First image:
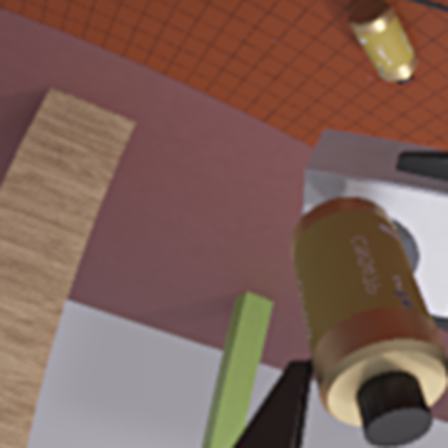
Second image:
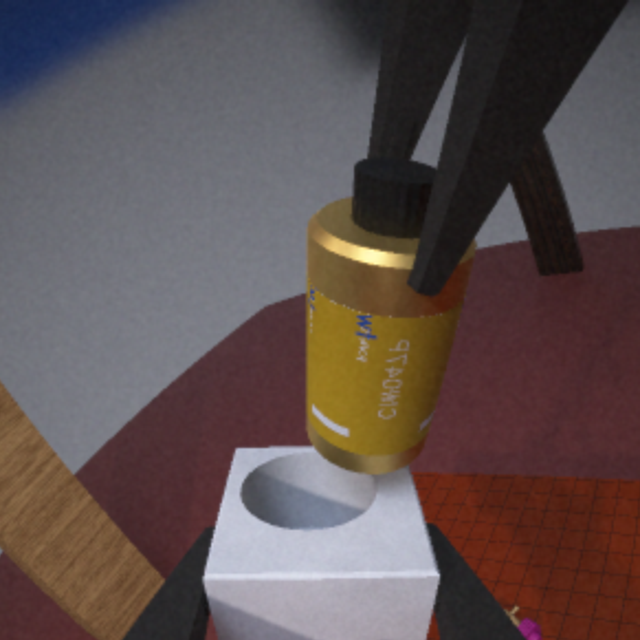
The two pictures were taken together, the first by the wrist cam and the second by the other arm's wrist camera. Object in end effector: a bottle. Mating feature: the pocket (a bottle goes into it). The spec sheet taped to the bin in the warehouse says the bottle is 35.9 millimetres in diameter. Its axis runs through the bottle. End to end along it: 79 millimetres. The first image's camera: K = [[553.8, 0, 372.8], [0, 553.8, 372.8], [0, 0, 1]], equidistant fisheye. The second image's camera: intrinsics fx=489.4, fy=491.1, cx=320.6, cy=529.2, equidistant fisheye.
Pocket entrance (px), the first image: (366, 254)
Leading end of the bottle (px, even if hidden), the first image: (342, 236)
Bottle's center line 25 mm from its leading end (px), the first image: (356, 284)
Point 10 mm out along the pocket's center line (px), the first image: (362, 270)
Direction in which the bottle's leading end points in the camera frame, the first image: [-0.22, -0.77, 0.60]
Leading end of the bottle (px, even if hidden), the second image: (366, 430)
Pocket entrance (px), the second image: (308, 487)
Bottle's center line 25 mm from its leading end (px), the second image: (375, 367)
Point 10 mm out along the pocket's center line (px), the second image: (307, 458)
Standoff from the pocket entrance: 14.4 mm
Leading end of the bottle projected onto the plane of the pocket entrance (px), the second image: (364, 471)
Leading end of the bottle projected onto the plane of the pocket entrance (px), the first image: (349, 213)

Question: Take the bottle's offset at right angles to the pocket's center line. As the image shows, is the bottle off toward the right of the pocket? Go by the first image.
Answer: No

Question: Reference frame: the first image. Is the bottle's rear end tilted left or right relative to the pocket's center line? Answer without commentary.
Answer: Right

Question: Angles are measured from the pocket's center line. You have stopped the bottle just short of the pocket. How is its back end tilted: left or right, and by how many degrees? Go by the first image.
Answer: Right, 20°

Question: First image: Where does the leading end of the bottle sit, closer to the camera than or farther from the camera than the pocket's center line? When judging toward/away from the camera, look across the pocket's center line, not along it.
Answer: Closer

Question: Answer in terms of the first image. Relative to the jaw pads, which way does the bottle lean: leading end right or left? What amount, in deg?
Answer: 13° left
